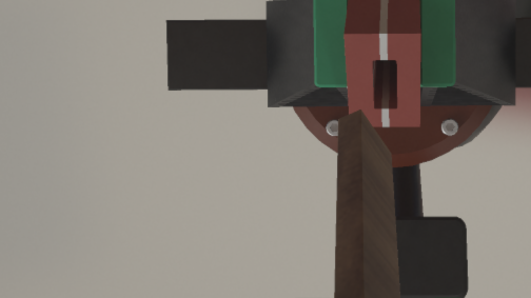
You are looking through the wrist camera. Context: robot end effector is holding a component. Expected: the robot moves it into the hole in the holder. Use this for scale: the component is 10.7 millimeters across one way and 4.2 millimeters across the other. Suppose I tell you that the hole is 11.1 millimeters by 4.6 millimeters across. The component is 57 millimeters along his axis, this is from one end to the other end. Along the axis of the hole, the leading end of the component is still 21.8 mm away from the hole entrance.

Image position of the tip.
(365, 137)
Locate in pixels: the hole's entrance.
(385, 85)
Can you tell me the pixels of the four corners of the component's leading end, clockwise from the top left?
(337, 119), (360, 109), (391, 154), (369, 163)
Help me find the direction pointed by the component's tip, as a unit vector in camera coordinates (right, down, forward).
[-0.06, -0.62, 0.78]
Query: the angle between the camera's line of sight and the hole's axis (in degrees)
33
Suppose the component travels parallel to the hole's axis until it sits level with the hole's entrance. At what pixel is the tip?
(369, 66)
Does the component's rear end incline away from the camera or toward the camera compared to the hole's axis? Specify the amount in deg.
1 deg away
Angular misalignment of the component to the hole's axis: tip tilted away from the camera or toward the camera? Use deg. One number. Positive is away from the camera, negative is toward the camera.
-1
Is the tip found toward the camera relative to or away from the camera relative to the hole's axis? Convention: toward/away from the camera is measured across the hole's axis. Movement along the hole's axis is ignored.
Toward
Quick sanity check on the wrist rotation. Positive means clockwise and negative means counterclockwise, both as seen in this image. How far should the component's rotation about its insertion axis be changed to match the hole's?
26°
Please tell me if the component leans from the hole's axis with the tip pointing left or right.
Left
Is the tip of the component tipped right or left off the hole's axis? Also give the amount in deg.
3 deg left
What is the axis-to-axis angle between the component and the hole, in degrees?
3
